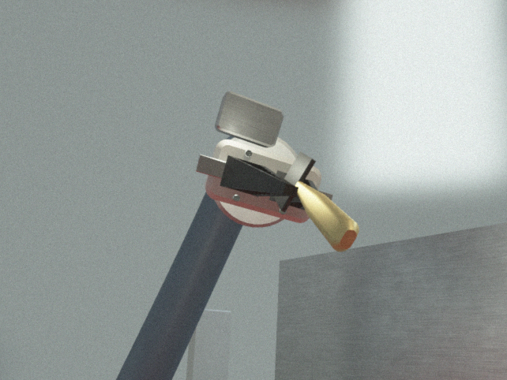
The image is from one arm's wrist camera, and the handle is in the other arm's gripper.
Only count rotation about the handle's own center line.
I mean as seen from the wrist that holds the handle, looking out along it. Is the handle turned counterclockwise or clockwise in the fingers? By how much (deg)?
counterclockwise, 13.9 degrees
